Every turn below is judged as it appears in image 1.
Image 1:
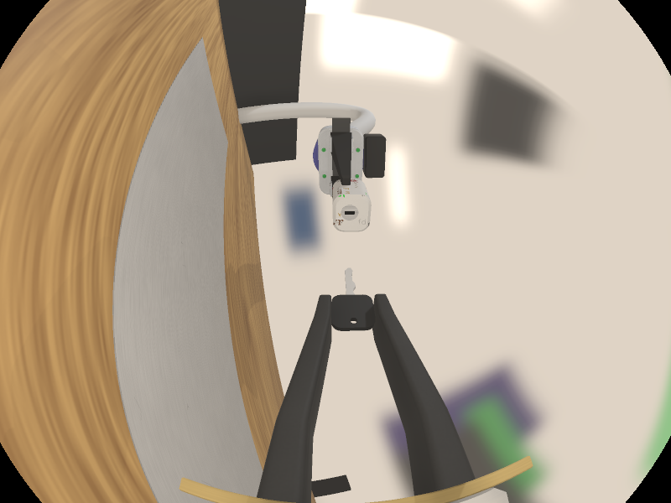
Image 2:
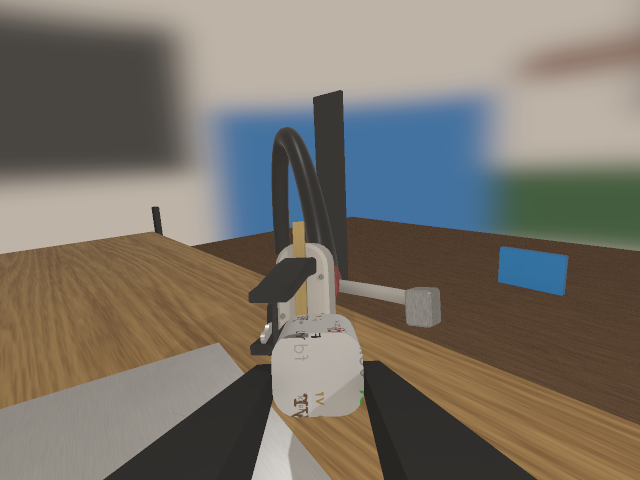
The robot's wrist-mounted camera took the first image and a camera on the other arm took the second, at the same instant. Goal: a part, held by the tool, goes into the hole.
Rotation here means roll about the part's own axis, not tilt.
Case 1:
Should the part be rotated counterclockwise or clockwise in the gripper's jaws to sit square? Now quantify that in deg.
0 deg

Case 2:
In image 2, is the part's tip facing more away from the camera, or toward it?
Toward
